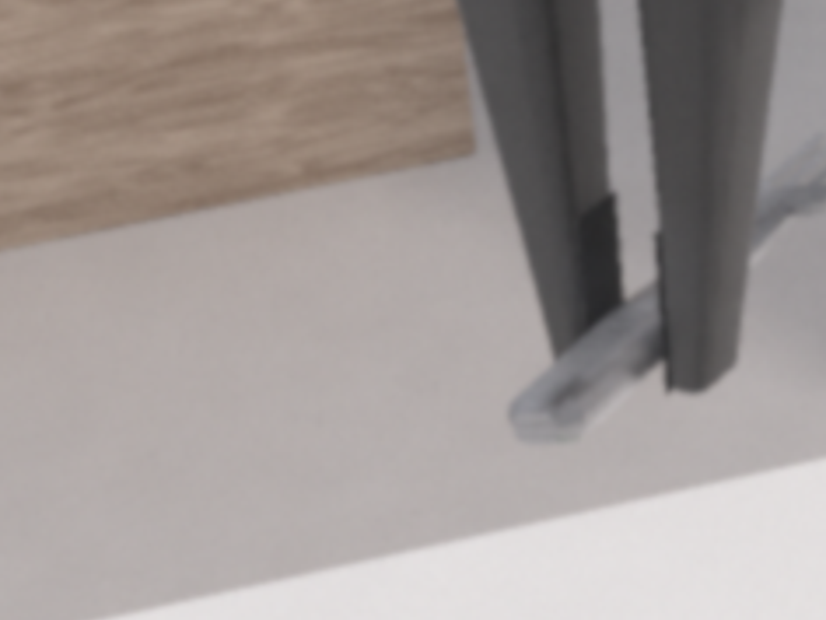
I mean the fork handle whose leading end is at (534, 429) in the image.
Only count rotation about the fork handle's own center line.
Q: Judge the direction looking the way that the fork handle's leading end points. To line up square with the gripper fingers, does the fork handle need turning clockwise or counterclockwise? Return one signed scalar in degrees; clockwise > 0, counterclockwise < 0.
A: -11
